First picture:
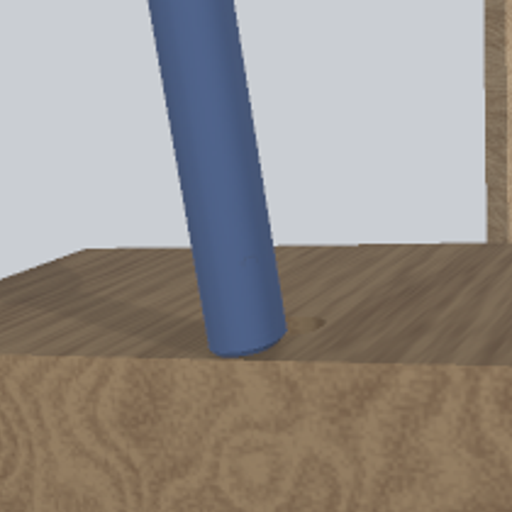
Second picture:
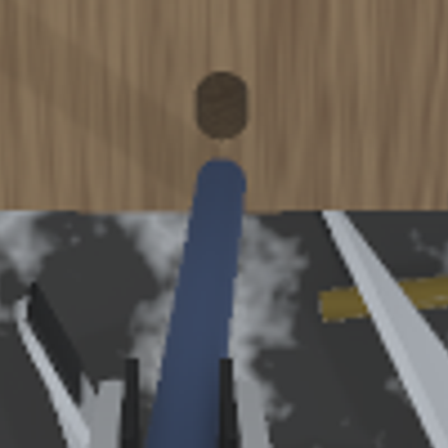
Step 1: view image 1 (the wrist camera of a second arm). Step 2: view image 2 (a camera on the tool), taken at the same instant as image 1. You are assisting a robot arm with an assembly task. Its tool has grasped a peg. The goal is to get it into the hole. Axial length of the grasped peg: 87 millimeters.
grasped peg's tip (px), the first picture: (249, 345)
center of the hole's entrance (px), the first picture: (287, 326)
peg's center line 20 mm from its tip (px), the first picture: (215, 145)
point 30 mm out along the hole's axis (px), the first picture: (273, 37)
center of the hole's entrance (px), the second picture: (222, 106)
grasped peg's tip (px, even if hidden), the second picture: (221, 186)
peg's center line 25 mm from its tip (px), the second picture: (208, 272)
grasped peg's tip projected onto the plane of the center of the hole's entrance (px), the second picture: (221, 185)
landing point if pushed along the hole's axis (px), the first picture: (249, 350)
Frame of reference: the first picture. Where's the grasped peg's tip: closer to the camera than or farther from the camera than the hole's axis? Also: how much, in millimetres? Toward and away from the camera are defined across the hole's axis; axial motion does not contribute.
11 mm closer
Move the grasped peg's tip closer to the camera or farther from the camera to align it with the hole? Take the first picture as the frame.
farther
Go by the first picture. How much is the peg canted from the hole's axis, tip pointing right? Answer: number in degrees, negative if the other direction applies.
6.1
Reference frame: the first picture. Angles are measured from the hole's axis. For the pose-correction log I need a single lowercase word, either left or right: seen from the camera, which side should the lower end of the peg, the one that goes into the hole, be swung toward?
left
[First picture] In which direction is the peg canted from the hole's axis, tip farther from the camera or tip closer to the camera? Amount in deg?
1.3° farther
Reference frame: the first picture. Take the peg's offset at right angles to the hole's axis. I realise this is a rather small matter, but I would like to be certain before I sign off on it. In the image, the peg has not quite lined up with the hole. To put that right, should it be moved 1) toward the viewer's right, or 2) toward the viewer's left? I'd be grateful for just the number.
1
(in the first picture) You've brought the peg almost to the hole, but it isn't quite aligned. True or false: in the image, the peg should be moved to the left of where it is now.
False
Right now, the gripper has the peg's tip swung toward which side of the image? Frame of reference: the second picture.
Right
